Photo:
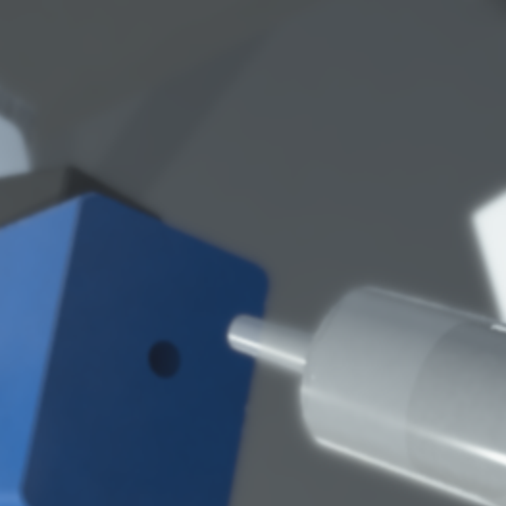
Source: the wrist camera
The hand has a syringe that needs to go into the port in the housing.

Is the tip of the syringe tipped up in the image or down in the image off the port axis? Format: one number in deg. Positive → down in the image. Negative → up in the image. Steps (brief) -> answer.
Tip at (239, 331)
20 mm back along its center line: (433, 393)
If it were straight, that would be at (399, 302)
The difference has a component of 97.0 px down in the image
At about 13.41 px/mm, that's 97.0 / 13.41 = 7.2 mm
Its rear end leans asin(7.2 / 20) = 21° that way, so its tip points up in the image
Answer: -21
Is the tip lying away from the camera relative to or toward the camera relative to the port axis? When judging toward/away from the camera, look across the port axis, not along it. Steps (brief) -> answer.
Tip at (239, 331), port at (164, 359)
Gap along the axis ≈ 22.7 mm
Pushed straight in, it lands at (108, 355)
Its miss has a component of 54.6 px toward the camera
Scale that way ≈ 8.33 px/mm
Offset = 54.6 / 8.33 = 6.6 mm
Answer: Toward
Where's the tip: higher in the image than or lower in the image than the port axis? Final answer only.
Higher
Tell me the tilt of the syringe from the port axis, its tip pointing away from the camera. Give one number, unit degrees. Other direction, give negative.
-12
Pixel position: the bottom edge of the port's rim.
(168, 378)
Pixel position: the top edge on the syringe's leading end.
(241, 315)
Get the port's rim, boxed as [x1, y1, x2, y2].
[148, 340, 180, 378]
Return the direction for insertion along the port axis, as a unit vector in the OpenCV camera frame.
[-0.62, -0.02, 0.79]
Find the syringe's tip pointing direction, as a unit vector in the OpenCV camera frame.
[-0.77, -0.33, 0.55]
